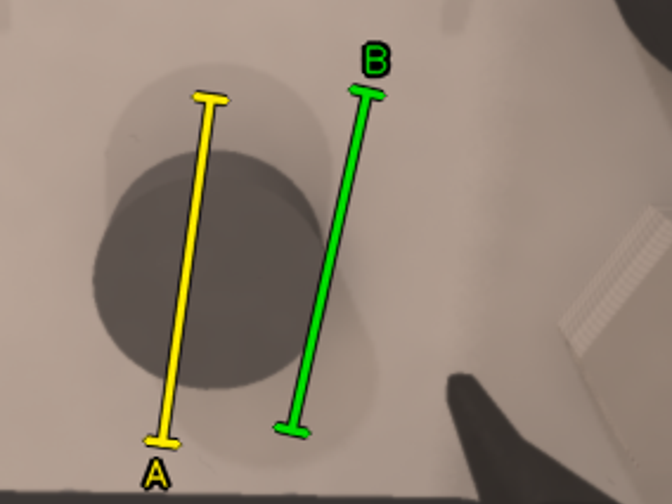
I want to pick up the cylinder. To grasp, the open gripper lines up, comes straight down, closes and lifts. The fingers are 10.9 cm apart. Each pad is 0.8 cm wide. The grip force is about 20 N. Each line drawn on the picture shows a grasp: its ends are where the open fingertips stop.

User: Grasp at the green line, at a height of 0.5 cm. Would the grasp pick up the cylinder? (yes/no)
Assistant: no
